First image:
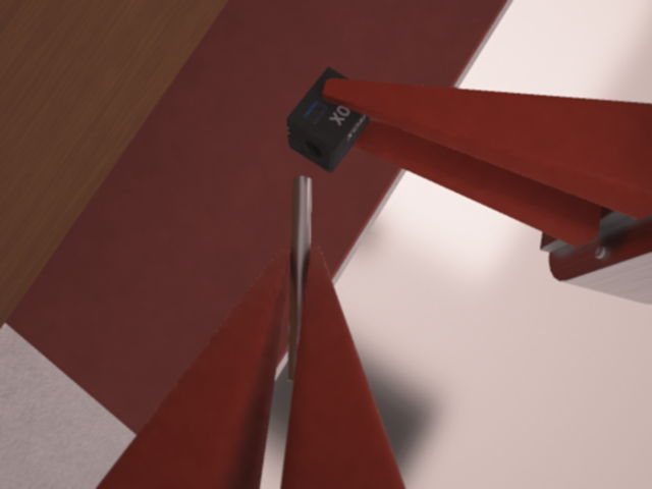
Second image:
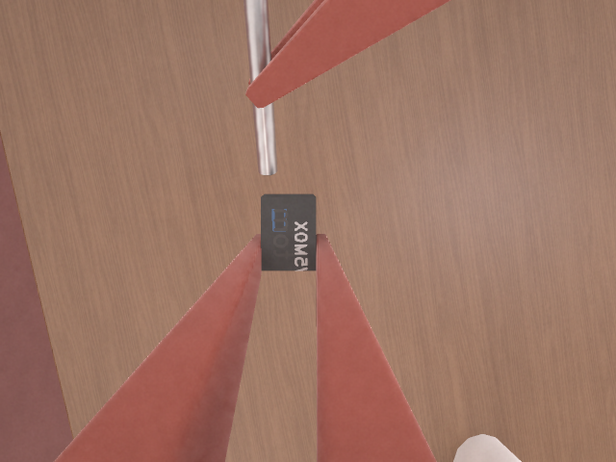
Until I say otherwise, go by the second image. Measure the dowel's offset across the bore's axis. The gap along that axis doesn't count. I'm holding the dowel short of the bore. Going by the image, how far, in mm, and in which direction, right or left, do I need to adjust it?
10 mm, right
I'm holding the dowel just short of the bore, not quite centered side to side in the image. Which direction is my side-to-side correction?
Rightward.
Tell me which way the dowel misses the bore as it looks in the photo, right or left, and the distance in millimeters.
Left, 10 millimeters
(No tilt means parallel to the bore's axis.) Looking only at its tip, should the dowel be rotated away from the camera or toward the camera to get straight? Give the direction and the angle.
Toward the camera, 34°
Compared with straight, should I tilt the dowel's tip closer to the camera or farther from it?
Closer to the camera.
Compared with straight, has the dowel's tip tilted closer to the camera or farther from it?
Farther from the camera.
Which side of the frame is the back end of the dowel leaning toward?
Left
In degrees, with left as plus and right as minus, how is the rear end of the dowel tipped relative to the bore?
+2°
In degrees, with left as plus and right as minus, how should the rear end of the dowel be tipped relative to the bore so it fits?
-2°
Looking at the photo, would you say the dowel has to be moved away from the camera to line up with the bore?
Yes
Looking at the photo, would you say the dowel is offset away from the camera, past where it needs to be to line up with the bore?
No
